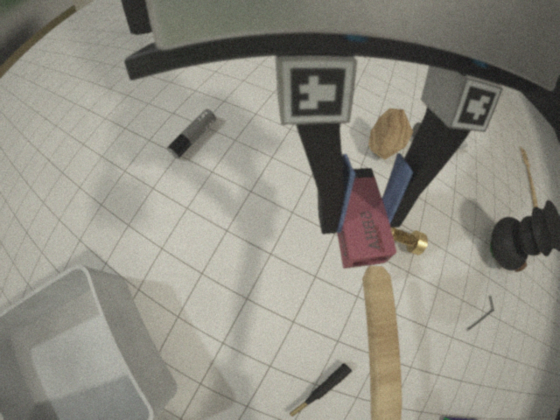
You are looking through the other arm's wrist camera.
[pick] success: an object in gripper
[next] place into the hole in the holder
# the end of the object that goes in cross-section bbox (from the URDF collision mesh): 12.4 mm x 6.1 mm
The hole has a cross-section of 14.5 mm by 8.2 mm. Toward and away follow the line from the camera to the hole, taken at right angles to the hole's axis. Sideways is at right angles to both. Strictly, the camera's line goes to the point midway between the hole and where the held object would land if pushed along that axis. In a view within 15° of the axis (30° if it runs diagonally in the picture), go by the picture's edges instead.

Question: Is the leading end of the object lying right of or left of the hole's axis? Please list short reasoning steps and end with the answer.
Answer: Leading end at [375, 267], hole at [369, 261]
Gap along the axis ≈ 3.1 mm
Pushed straight in, it lands at [373, 260]
Its miss has a component of 4.6 px right
Scale that way ≈ 2.49 px/mm
Offset = 4.6 / 2.49 = 1.8 mm
Final answer: Right
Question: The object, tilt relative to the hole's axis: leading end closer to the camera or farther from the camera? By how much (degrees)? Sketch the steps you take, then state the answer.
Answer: If it were straight, the object would be seen about 77° from end-on
It's seen about 73° from end-on
Its tail end leans 77 - 73 = 4° closer to the camera, so its leading end points farther from the camera
Final answer: Farther, 4°
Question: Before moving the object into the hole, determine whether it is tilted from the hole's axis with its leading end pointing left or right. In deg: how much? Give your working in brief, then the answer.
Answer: Leading end at [375, 267]
50 mm back along its center line: [386, 396]
If it were straight, that would be at [392, 393]
The difference has a component of 6.4 px left
At about 2.79 px/mm, that's 6.4 / 2.79 = 2.3 mm
Its tail end leans asin(2.3 / 50) = 3° that way, so its leading end points right
Final answer: Right, 3°
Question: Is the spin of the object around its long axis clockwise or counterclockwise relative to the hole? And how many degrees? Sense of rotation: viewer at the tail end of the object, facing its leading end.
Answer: Clockwise, 16°
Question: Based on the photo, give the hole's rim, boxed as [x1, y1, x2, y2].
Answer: [352, 257, 386, 265]
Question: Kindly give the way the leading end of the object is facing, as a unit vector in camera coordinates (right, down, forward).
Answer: [0.00, -0.85, 0.53]
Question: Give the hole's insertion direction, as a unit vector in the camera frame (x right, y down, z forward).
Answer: [-0.06, -0.87, 0.49]
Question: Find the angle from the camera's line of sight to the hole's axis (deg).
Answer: 75°
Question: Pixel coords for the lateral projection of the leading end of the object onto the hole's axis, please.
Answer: [370, 269]
